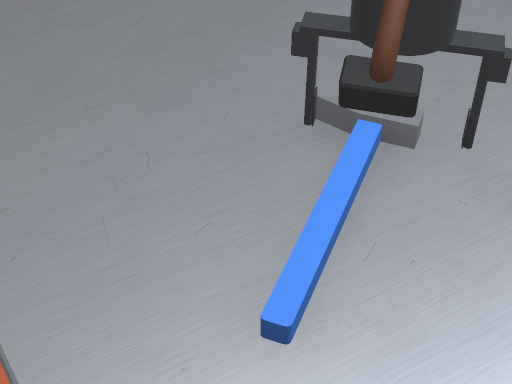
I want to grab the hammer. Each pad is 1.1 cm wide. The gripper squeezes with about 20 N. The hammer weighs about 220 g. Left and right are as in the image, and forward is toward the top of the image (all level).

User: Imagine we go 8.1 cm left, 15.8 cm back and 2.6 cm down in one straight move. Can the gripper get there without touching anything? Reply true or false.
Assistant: false
